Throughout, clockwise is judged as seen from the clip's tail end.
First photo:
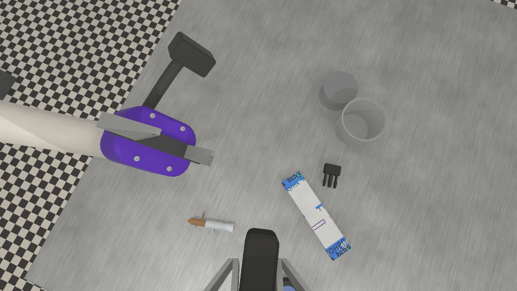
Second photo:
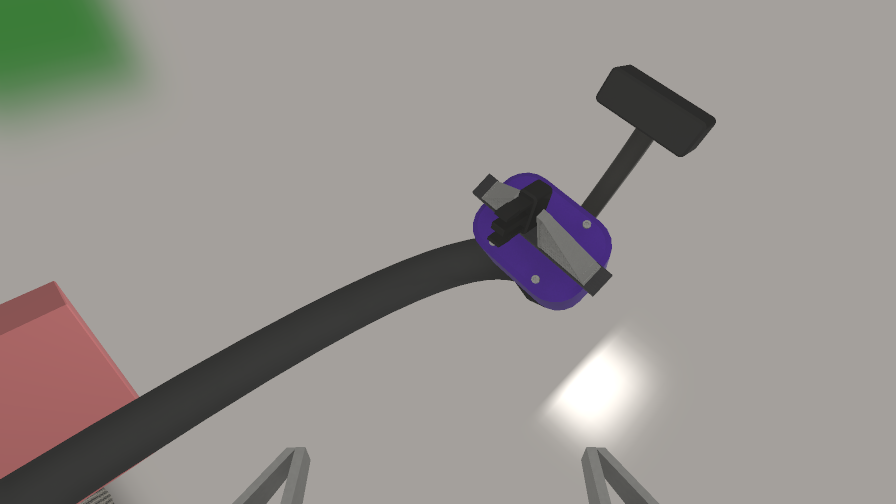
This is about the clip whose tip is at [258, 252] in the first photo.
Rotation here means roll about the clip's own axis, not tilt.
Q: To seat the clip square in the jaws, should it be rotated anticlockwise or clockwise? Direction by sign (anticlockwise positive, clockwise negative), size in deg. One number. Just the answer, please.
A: 7
